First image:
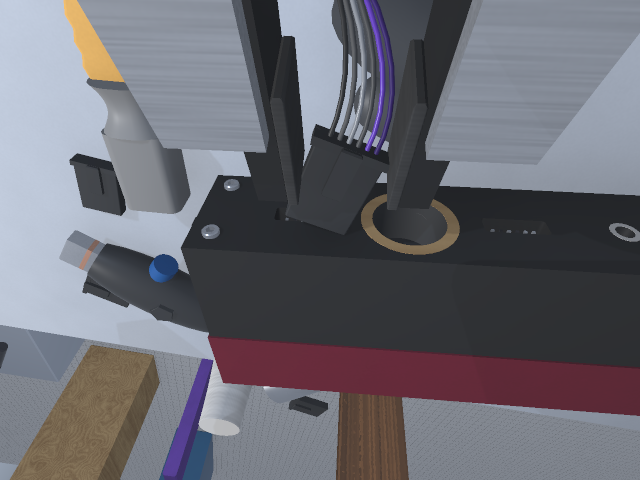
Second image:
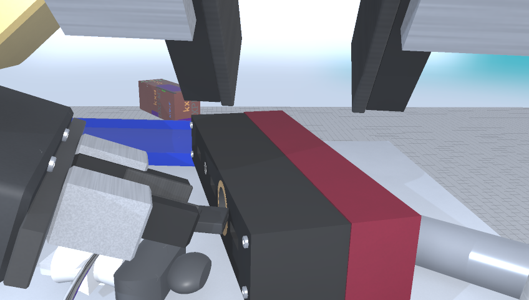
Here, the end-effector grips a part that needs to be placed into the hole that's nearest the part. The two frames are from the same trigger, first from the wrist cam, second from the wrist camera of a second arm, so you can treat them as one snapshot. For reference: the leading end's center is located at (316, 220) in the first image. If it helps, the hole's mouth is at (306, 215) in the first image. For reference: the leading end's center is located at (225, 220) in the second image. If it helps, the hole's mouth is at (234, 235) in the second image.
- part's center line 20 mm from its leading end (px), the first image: (349, 151)
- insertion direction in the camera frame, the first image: [-0.01, 0.74, 0.67]
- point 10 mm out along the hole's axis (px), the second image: (208, 238)
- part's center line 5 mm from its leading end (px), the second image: (213, 219)
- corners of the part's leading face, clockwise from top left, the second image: (229, 207), (228, 217), (222, 234), (222, 224)
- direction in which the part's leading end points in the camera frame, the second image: [0.99, 0.08, -0.07]
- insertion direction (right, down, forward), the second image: [0.97, -0.06, 0.25]
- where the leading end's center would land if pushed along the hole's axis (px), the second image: (232, 220)
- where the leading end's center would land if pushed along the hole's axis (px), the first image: (316, 228)

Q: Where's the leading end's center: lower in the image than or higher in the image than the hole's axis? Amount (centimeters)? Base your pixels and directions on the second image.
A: higher, 0.59 cm

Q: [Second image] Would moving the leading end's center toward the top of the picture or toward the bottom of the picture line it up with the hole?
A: down

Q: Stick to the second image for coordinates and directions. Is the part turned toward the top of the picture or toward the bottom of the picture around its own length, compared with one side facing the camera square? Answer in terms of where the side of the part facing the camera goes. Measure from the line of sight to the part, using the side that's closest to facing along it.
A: down

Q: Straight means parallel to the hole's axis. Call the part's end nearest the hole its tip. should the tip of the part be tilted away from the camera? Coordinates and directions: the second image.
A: yes

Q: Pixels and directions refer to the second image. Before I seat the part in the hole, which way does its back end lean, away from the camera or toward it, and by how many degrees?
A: Away from the camera, by 17 degrees.

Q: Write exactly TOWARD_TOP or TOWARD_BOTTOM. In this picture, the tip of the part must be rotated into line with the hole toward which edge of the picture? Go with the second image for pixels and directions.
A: TOWARD_TOP

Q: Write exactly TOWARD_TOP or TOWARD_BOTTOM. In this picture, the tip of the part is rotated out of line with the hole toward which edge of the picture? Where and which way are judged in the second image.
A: TOWARD_BOTTOM

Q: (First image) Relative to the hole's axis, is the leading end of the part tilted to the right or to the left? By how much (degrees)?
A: left, 20 deg

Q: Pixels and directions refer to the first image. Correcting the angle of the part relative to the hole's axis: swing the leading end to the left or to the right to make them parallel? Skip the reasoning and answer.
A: right

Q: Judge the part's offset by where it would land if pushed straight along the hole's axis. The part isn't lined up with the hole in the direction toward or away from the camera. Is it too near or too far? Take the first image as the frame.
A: Too near
